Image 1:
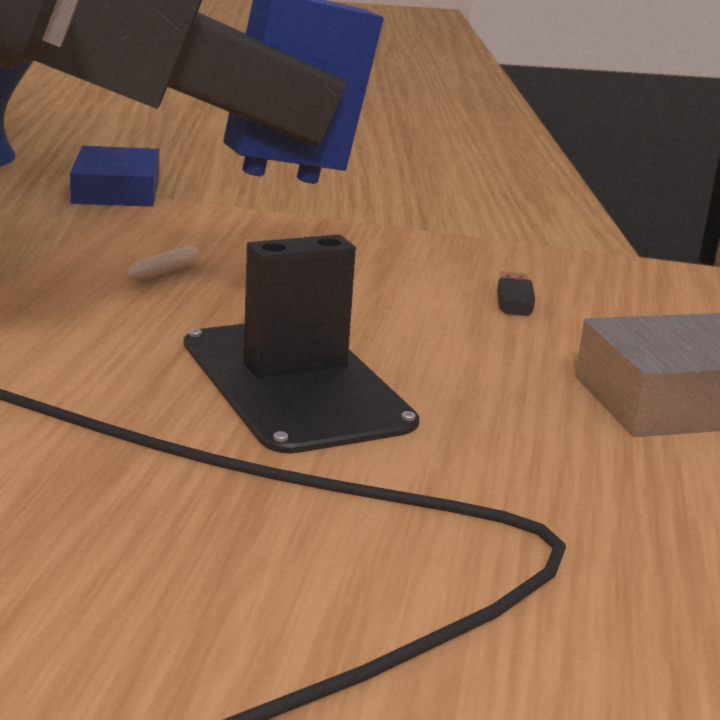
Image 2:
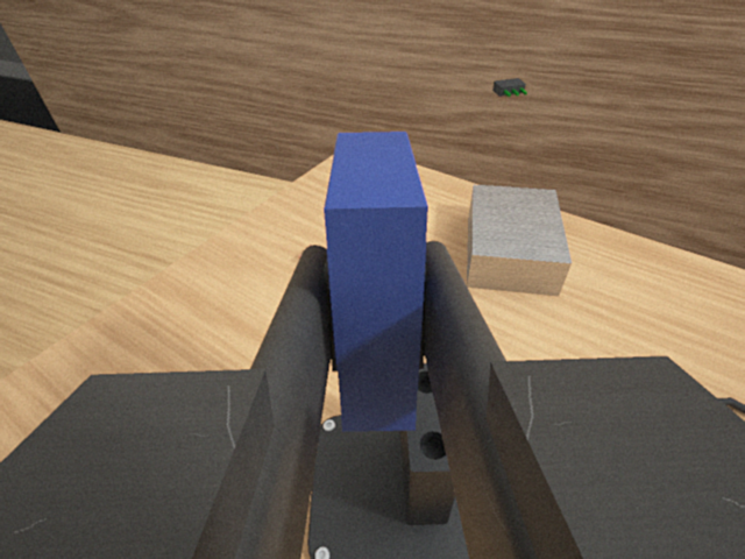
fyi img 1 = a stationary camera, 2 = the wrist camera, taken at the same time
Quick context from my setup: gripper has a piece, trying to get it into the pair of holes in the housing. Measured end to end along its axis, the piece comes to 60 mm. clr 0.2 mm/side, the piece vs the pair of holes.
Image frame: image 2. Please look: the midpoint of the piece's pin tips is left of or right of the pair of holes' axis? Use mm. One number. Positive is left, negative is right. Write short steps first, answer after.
Tip at (377, 384), pair of holes at (430, 411)
Gap along the axis ≈ 19.6 mm
Pushed straight in, it lands at (378, 421)
Its miss has a component of 51.2 px left
Scale that way ≈ 3.39 px/mm
Offset = 51.2 / 3.39 = 15.1 mm
Final answer: 15.1
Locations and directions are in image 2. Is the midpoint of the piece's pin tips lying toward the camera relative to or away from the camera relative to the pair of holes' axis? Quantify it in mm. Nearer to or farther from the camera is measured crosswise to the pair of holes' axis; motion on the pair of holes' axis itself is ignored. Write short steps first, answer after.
Image 2: tip at (377, 384), pair of holes at (430, 411)
Image 1: tip at (280, 177), pair of holes at (301, 244)
Let g be the gap along the axis, d the offset away from image 2's camera, and s the offset to the right in image 2
s ≈ -15.1 mm
In image 2 it looks 4.4 mm out along the axis: 0.49 g + 0.87 d + 0.1 s = 4.4
In image 1 it looks 22.8 mm out along the axis: 0.94 g + 0.1 d - 0.31 s = 22.8
Solving: g = 19.7 mm, d = -4.3 mm
Final answer: Toward, 4.3 mm
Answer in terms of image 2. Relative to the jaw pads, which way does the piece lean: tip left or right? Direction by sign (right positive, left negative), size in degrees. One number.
-1
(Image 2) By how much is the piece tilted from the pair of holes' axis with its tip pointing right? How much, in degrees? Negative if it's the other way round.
0
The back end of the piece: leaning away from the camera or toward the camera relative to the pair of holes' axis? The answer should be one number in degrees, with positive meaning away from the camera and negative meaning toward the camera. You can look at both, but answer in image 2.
11
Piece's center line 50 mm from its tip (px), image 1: (313, 31)
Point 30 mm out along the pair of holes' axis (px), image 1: (305, 158)
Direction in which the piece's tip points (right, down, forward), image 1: [-0.24, 0.91, 0.34]
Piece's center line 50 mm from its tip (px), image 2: (374, 209)
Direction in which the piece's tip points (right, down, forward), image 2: [0.02, 0.83, 0.55]
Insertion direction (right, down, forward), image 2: [0.03, 0.71, 0.70]
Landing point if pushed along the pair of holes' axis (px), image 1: (278, 231)
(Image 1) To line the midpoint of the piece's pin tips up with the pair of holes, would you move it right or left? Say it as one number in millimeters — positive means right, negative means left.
8.4
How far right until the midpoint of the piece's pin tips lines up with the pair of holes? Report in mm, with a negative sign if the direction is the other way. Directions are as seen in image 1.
8.4
